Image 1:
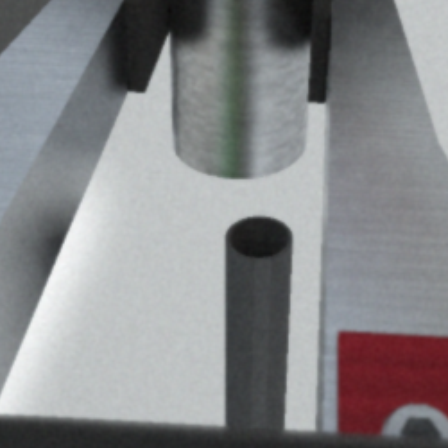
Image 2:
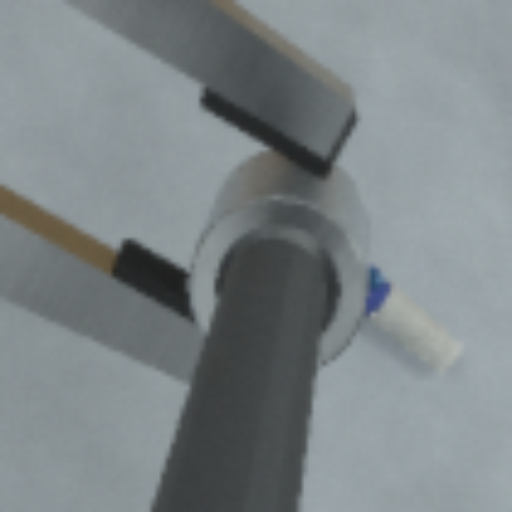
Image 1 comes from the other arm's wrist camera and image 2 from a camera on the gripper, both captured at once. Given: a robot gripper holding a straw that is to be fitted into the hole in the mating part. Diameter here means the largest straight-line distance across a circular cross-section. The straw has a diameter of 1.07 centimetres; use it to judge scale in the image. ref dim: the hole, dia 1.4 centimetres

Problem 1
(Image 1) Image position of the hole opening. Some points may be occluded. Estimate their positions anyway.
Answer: (240,141)

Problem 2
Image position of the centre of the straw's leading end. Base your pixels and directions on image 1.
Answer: (259,237)

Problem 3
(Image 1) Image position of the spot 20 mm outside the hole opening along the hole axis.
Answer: (239,247)

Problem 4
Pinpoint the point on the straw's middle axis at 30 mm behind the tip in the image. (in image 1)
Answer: (255,377)

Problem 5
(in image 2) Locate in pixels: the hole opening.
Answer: (277,289)

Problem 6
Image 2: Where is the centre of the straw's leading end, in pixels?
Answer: (274,290)

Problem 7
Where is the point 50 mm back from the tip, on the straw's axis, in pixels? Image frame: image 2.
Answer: (246,418)

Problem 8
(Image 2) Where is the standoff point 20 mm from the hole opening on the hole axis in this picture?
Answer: (269,331)

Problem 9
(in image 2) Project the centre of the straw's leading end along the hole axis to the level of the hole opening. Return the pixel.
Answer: (282,257)

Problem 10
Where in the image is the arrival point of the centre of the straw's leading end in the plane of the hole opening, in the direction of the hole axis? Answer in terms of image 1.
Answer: (261,147)

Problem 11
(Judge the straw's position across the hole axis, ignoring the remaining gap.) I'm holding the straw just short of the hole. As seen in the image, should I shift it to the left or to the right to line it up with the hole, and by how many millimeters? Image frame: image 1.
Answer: To the left, 3 mm

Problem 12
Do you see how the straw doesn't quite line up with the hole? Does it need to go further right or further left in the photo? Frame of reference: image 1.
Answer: It needs to go further left.

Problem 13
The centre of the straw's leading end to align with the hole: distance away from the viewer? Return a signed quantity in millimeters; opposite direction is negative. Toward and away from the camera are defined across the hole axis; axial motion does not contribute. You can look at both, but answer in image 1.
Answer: +2

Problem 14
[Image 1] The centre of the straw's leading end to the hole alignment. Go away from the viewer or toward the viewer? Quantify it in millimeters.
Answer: Away, 2 mm

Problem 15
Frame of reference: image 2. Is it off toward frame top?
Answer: Yes

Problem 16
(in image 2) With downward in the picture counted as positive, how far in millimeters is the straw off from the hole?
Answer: -3 mm
